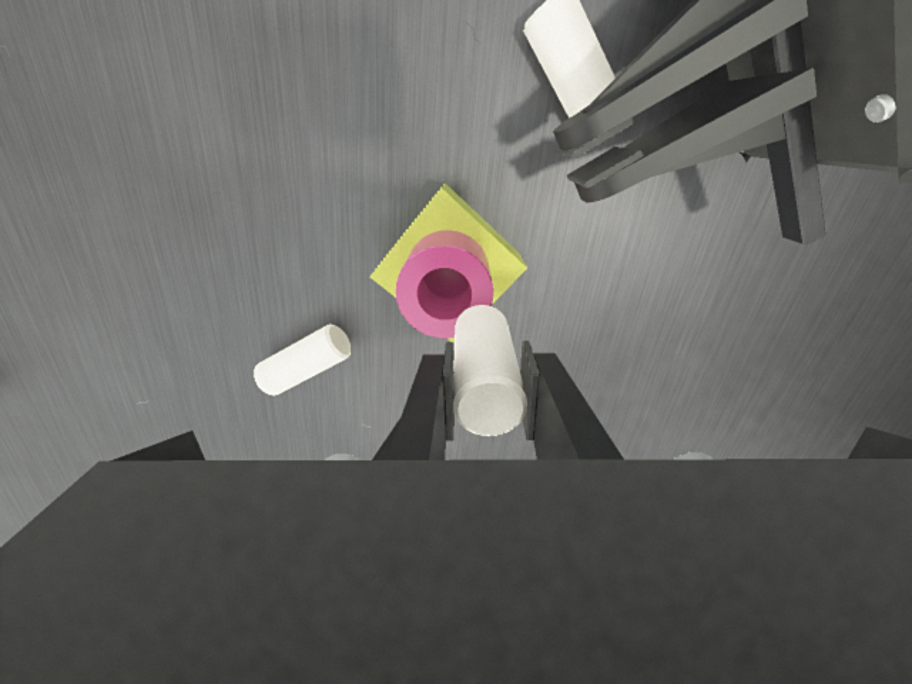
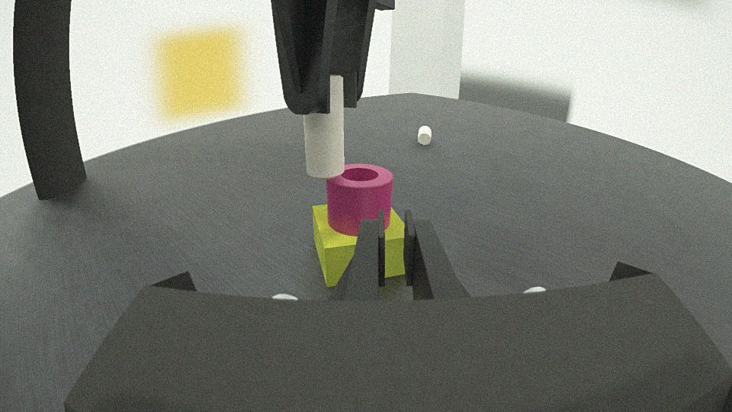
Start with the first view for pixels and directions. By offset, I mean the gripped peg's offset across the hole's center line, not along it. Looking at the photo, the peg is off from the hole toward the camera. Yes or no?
No
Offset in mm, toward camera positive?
-10.2 mm
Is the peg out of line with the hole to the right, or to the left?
right
